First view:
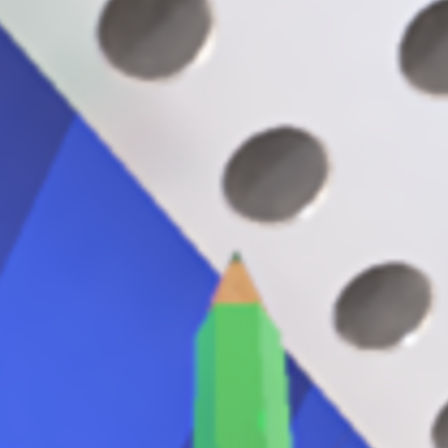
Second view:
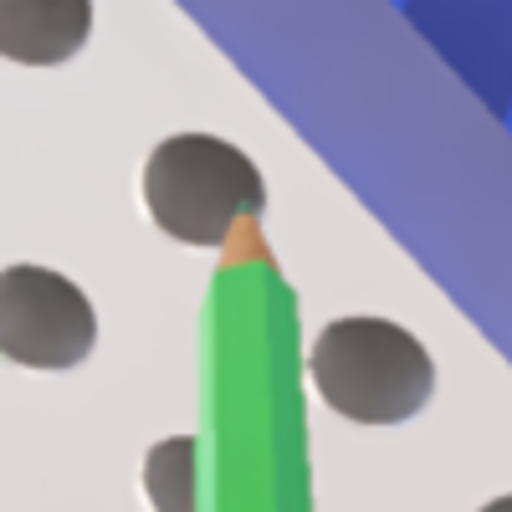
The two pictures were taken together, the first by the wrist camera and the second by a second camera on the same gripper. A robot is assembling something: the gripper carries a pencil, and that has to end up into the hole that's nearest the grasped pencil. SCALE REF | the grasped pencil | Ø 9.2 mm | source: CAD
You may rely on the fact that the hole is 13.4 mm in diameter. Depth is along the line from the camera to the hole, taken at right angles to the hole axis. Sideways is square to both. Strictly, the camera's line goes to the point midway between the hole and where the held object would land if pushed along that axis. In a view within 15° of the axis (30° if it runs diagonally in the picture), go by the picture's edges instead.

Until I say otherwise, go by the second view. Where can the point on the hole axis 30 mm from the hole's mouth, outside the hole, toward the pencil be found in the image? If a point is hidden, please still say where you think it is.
[110, 344]

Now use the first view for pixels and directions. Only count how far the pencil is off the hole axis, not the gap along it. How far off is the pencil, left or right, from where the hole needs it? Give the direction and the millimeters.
8.7 mm left

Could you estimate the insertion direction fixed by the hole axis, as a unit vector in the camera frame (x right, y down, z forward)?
[-0.27, -0.47, 0.84]

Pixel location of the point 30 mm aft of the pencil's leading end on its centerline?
[240, 395]

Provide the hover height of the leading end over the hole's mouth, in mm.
9.7 mm

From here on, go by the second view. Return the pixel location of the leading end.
[245, 204]

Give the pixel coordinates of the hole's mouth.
[201, 194]

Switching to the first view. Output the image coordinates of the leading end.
[236, 253]

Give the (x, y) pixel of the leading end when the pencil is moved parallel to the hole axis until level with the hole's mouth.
[213, 212]

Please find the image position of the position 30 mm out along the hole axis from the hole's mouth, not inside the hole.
[362, 310]

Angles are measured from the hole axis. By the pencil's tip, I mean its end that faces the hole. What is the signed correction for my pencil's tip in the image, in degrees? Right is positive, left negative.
-12°

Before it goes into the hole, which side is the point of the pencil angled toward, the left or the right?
It's angled toward the right.

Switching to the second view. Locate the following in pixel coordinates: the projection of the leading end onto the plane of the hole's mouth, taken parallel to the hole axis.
[269, 160]

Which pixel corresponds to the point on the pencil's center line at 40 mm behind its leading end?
[252, 443]

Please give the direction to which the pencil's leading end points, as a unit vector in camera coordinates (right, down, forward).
[0.00, -0.44, 0.90]

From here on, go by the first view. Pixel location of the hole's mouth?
[277, 178]

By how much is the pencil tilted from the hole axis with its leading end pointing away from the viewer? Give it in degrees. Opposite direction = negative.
+10

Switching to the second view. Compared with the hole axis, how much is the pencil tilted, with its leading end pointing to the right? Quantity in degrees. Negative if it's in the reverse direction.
-14
